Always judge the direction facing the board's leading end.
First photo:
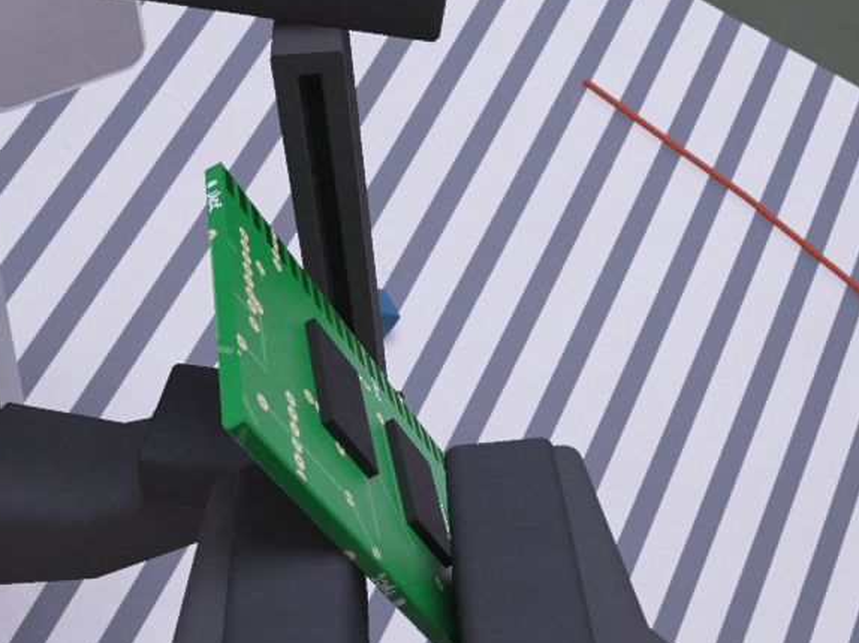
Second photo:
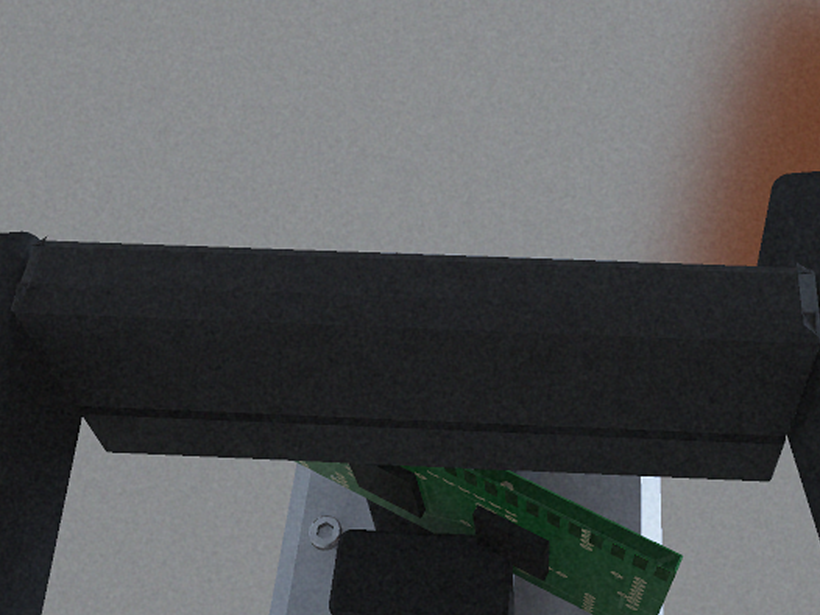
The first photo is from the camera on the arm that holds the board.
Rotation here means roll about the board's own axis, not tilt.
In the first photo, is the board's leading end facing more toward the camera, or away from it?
away

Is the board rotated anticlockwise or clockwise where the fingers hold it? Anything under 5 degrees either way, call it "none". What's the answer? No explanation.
clockwise
